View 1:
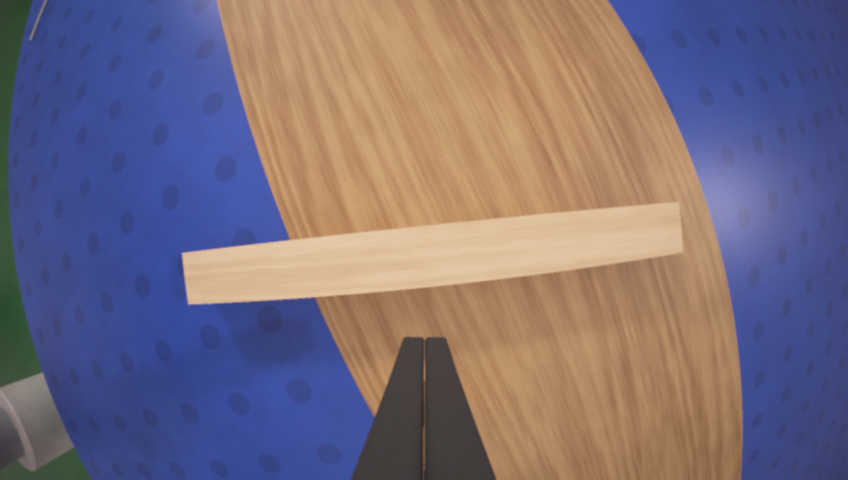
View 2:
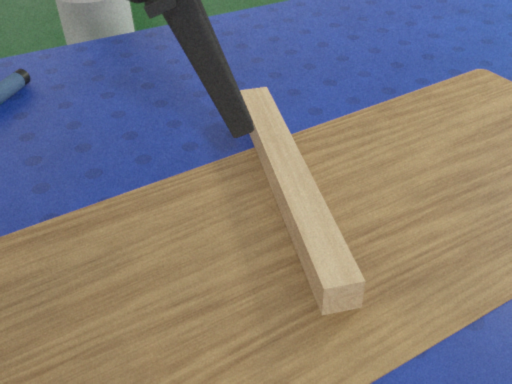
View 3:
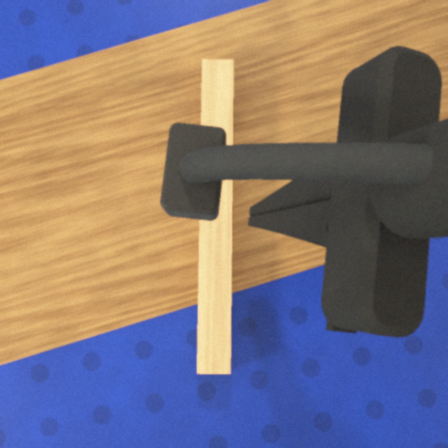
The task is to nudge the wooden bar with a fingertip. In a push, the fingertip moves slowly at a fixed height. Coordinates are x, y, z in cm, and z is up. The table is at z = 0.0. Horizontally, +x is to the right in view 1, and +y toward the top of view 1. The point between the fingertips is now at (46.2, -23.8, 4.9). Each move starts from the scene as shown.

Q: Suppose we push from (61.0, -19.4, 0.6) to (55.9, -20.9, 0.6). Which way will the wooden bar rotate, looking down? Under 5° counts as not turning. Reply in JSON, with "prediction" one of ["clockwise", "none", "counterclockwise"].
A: {"prediction": "none"}

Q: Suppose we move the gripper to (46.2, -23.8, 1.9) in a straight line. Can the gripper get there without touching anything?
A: Yes

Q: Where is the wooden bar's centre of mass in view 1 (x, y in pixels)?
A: (436, 254)

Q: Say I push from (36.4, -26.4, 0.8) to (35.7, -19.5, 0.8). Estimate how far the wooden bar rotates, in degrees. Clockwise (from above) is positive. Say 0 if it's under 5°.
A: 16

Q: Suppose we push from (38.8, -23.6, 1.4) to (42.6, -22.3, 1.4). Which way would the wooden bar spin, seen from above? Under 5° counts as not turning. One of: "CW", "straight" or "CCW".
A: straight
